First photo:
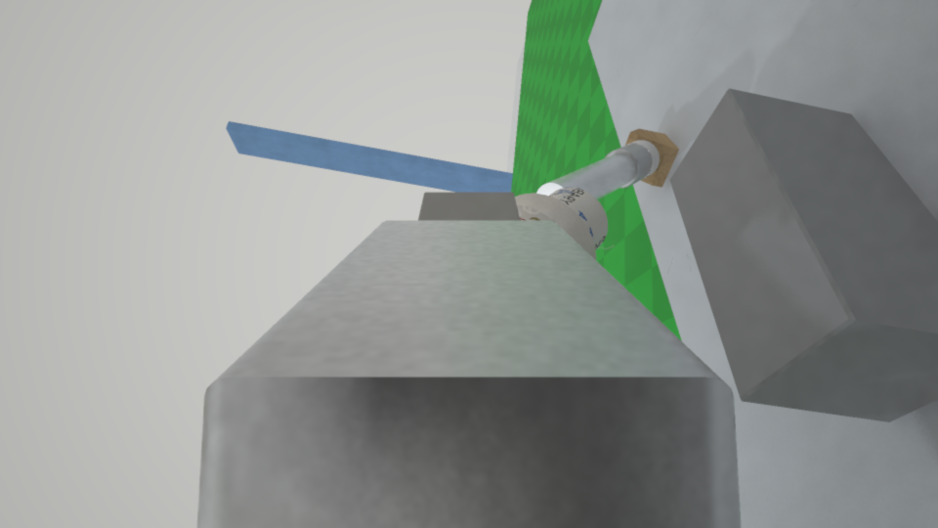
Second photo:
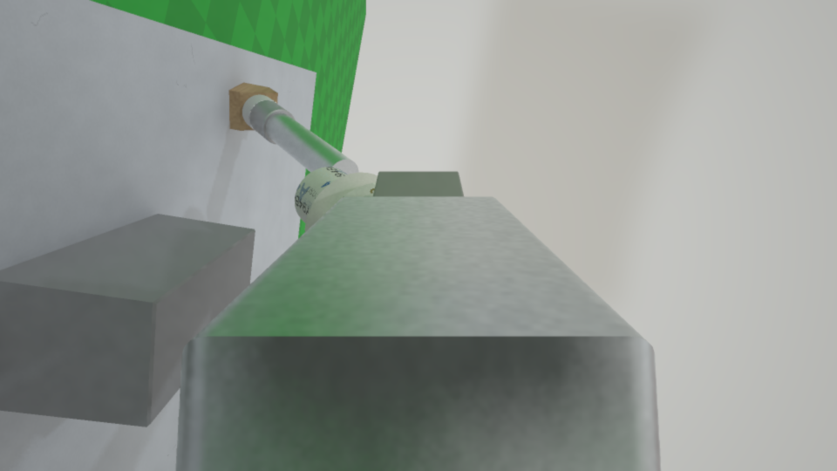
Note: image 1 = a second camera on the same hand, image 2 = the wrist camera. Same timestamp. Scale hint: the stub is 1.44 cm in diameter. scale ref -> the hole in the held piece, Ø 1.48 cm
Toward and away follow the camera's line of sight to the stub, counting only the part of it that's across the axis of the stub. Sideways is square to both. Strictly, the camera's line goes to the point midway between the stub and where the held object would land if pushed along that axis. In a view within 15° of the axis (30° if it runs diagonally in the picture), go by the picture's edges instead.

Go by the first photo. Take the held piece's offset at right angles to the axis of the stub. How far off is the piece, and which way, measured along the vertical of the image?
9.1 mm toward the bottom
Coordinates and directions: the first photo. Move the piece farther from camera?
Yes
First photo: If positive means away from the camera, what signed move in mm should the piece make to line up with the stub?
+10.7 mm
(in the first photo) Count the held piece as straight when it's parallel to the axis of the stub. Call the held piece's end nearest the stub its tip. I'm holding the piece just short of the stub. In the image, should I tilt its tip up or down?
Down
